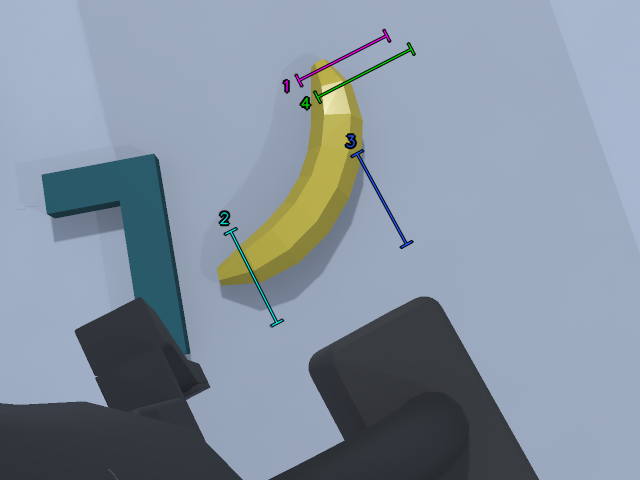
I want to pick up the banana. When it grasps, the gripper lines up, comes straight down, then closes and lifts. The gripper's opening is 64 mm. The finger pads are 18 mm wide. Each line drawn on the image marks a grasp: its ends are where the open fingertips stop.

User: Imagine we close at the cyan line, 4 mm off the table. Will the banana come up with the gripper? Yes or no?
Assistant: Yes

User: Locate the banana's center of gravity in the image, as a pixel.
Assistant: [311, 182]
